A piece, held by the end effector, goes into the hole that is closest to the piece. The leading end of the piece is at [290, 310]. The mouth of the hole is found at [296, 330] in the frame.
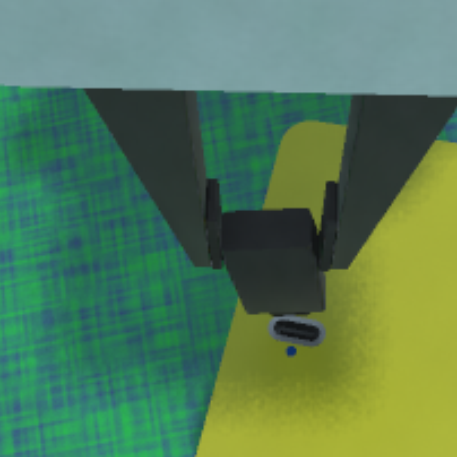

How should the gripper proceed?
Roll the piece 13 degrees clockwise, as seen from its tail end. Move the piece 2.3 mm to the near side. Then slide it straight in.
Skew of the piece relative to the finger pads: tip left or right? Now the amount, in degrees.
8 degrees right
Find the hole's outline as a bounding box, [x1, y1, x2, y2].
[273, 319, 319, 341]
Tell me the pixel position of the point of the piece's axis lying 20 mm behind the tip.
[276, 266]
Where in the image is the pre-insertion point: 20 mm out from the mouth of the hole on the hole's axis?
[286, 288]
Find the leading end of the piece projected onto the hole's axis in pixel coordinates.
[294, 321]
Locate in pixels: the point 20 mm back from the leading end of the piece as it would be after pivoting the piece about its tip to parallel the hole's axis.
[278, 264]
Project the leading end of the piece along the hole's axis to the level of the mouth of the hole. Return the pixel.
[292, 319]
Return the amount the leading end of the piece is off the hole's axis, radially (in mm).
2.3
